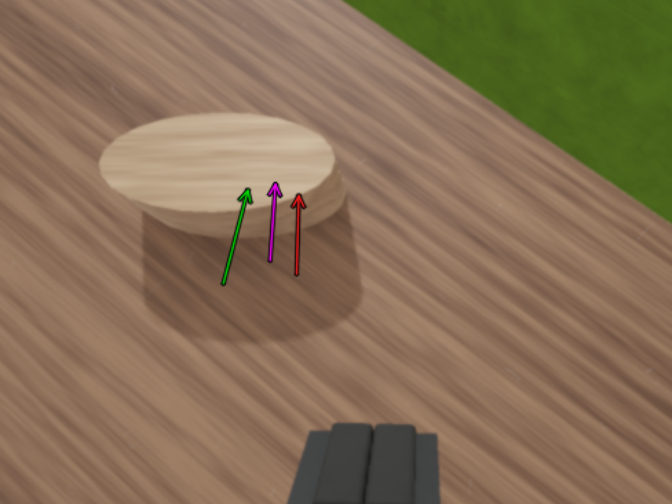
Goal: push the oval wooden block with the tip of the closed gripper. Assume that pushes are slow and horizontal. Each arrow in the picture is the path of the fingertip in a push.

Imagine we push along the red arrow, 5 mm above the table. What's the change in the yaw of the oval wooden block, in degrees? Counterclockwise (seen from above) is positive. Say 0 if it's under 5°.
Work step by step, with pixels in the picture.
The push goes from [296, 274] to [298, 195].
In the picture, it goes mostly up.
The center of mass is at [231, 178]. Projected to the push's height, it's at [241, 190].
The push's line passes right of the center of mass.
Pushing up, right of the center of mass, turns it counterclockwise.
Answer: 21
